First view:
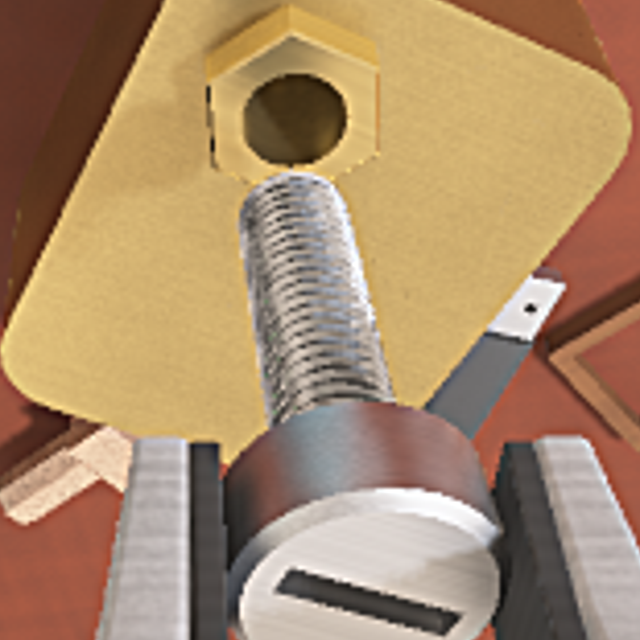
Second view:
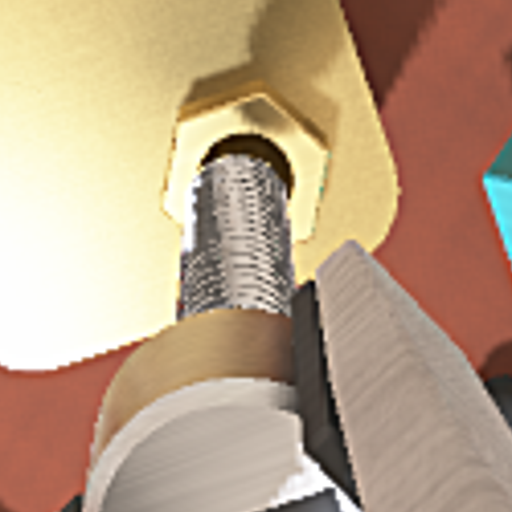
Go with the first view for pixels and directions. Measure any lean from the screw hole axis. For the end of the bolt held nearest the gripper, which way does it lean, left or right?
right
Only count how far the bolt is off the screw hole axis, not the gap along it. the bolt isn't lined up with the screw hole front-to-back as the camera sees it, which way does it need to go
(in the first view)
forward, toward the camera
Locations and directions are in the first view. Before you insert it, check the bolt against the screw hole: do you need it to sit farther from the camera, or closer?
Closer
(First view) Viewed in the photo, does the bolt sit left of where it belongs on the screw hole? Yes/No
Yes
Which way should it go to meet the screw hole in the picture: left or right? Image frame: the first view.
Right
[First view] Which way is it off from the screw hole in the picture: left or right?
Left
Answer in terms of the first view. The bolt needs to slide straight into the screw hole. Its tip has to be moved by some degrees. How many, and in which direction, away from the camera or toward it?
2.4 degrees, toward the camera.
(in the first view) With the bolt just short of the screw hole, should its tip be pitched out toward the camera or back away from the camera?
Out toward the camera
